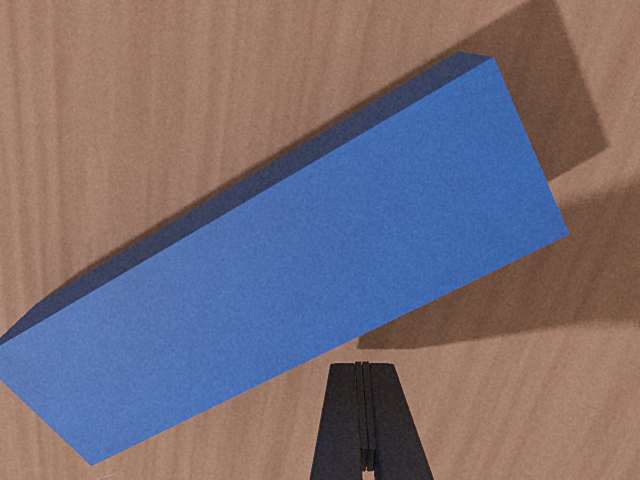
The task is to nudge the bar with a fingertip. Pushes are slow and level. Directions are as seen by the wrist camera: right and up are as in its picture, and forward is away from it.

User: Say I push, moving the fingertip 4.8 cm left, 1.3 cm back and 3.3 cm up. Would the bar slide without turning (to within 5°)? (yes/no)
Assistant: no

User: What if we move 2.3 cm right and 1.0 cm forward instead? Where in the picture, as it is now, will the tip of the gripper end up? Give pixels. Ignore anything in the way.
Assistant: [433, 365]
